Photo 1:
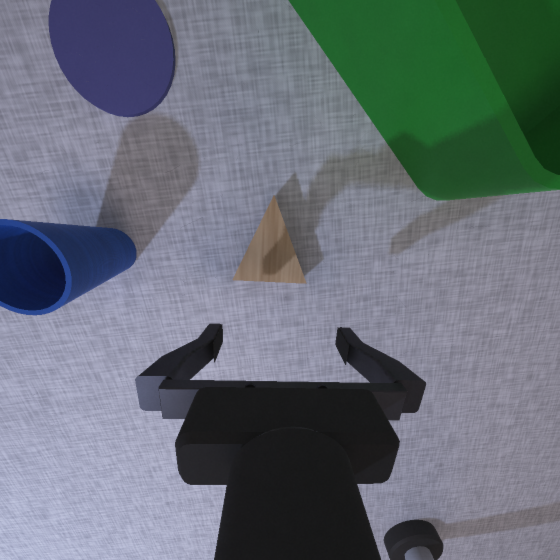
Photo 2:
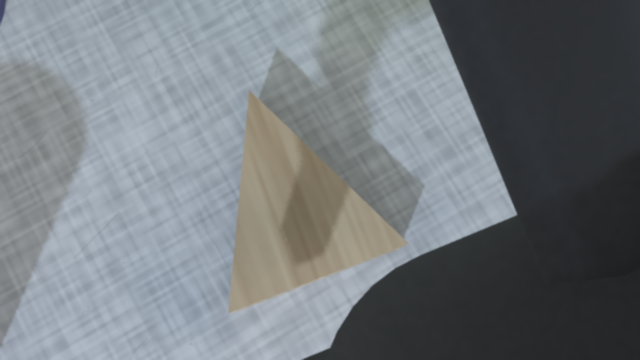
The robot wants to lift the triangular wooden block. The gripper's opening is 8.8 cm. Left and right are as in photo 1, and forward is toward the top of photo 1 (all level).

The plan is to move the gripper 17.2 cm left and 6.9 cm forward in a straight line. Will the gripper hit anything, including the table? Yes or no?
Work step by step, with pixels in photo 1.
Path of the gripper's tip: (280, 334) to (18, 246)
Height above the table: 7.0 cm to 7.0 cm
After 8.5 cm, a finger hits the cup at (70, 292).
Answer: Yes
